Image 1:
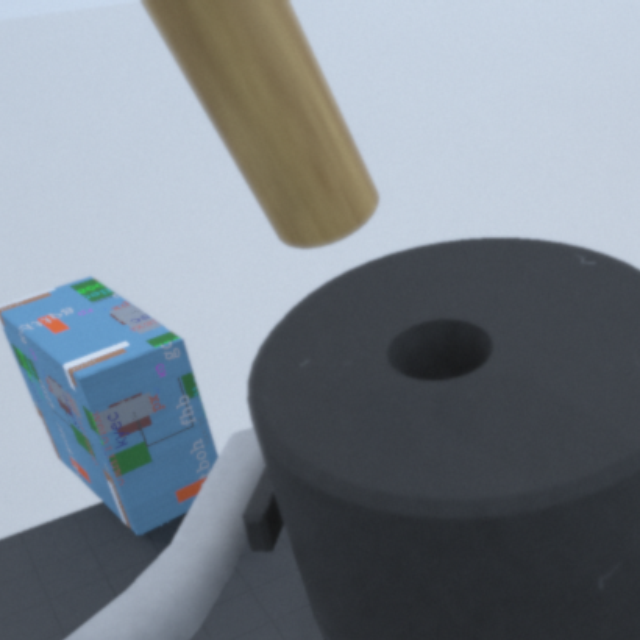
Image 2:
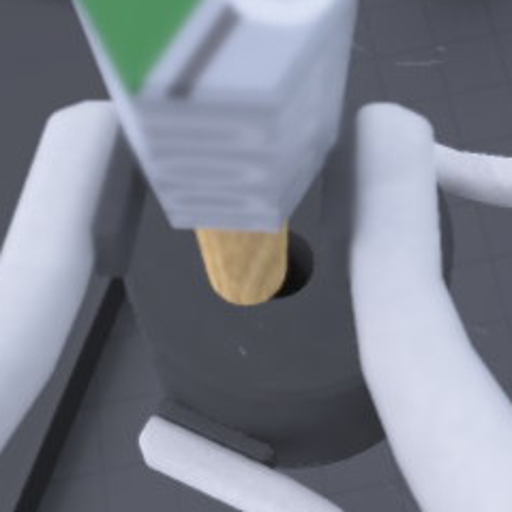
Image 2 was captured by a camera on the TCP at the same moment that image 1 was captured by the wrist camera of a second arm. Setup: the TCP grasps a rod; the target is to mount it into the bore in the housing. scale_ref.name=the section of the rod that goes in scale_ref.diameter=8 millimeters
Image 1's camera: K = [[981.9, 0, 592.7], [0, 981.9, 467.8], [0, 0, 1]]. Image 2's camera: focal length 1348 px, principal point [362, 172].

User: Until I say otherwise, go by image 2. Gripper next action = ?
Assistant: Tilt the rod's back end 15 deg further from the camera, pivoting on its leading end. Move the rod 3.1 mm to the right and 5.9 mm further from the camera. Then guide it straight in.
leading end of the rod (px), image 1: [327, 212]
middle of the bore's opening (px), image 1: [440, 348]
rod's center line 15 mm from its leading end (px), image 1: [224, 14]
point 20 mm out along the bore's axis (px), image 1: [406, 109]
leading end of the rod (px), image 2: [246, 266]
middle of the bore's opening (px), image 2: [275, 263]
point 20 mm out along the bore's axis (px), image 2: [265, 177]
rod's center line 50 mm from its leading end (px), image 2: [229, 126]
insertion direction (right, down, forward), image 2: [0.00, 0.48, 0.87]
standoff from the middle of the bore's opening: 12.9 mm
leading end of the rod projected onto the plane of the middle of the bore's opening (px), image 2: [255, 316]
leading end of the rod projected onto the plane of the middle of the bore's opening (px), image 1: [357, 356]
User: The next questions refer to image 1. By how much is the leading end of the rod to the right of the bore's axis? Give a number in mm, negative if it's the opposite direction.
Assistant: -6.7
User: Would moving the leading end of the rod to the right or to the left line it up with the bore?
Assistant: right
